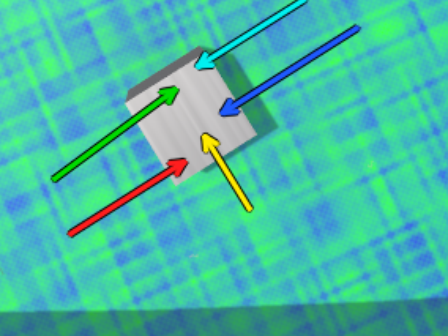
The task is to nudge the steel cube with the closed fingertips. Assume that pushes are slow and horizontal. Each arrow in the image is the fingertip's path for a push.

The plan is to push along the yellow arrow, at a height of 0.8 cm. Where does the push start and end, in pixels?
From [249, 209] to [204, 136]

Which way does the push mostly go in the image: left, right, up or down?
up

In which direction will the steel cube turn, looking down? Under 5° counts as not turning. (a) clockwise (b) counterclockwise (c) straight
c
